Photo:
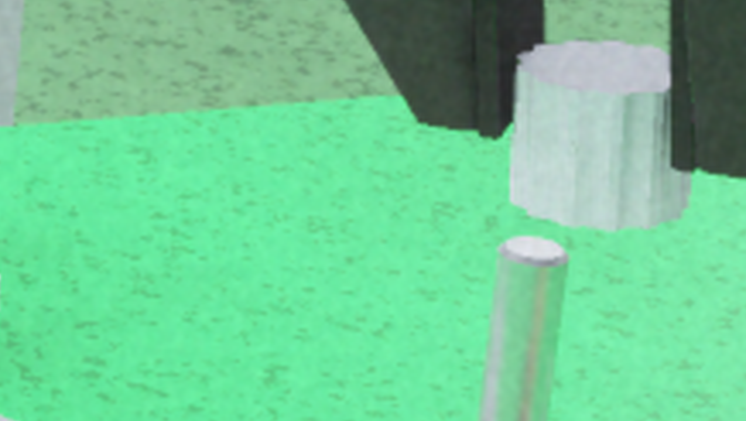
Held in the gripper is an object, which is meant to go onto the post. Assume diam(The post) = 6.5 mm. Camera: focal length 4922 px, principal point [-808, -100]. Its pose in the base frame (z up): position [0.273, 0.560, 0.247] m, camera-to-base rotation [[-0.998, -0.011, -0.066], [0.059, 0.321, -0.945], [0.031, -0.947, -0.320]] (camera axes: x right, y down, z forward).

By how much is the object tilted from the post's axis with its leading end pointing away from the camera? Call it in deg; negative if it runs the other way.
-1.5
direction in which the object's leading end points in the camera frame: [0.02, 0.96, 0.28]
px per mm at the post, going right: 11.1
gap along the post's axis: 0.0061 m
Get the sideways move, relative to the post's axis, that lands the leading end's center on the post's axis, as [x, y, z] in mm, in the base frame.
[4.2, -3.2, 0.0]
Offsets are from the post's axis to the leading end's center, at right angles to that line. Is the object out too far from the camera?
No
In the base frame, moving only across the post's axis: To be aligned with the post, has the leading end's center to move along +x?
yes
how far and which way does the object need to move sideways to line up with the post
5.1 mm left
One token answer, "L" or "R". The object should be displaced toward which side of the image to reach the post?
L
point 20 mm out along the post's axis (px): [560, 47]
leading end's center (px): [598, 200]
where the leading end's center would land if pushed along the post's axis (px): [590, 261]
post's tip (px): [534, 247]
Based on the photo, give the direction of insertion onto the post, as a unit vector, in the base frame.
[0.00, 0.00, -1.00]
